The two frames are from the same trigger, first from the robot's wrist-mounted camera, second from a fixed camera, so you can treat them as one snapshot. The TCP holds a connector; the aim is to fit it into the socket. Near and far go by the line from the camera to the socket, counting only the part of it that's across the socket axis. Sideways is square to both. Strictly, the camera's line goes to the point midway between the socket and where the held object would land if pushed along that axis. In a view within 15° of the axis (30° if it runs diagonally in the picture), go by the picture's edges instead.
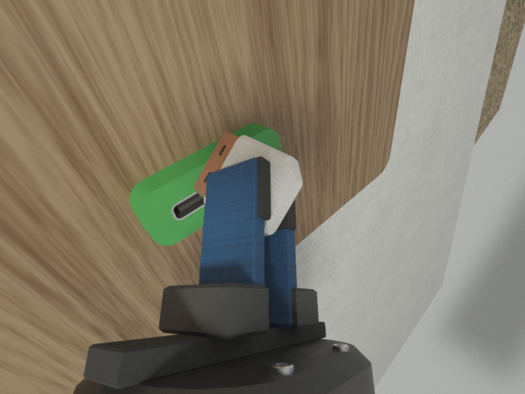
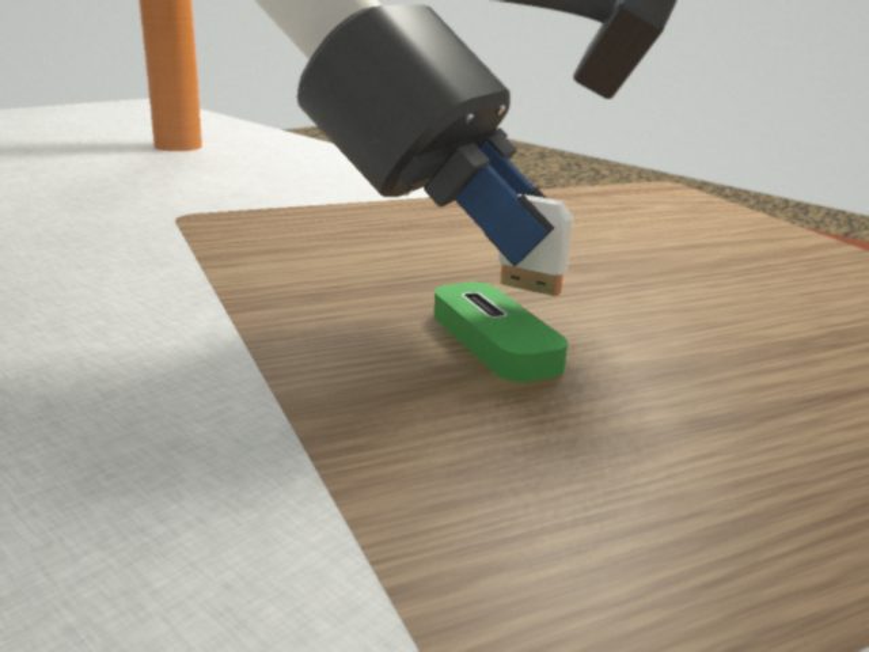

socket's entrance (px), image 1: (201, 198)
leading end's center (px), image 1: (214, 163)
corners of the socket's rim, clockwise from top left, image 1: (171, 208), (224, 176), (228, 189), (177, 220)
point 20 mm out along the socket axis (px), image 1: (225, 217)
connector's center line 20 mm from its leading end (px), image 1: (243, 181)
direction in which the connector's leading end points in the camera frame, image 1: [-0.66, -0.42, 0.62]
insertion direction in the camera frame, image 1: [-0.65, -0.41, 0.64]
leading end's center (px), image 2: (530, 288)
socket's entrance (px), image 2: (483, 304)
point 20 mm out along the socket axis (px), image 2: (487, 263)
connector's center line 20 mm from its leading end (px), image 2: (533, 246)
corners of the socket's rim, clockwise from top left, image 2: (462, 294), (476, 292), (506, 315), (491, 317)
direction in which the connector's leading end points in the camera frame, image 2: [-0.03, 0.91, 0.42]
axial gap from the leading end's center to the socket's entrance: 8.7 mm
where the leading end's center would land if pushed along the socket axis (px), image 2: (528, 305)
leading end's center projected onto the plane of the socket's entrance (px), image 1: (203, 156)

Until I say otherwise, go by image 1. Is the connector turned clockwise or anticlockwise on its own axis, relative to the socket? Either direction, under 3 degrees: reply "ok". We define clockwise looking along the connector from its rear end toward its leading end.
anticlockwise

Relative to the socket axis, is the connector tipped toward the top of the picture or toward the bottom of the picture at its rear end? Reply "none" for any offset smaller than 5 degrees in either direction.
none

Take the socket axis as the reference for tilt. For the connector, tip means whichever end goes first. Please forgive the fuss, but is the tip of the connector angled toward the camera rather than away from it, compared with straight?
Yes

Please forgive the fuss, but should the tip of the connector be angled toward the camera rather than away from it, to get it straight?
No

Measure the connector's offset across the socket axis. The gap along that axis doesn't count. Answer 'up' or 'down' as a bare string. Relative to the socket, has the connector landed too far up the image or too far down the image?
up

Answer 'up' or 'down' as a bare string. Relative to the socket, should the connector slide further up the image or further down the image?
down

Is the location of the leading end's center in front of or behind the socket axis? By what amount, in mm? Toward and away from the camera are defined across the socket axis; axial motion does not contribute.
13.0 mm in front
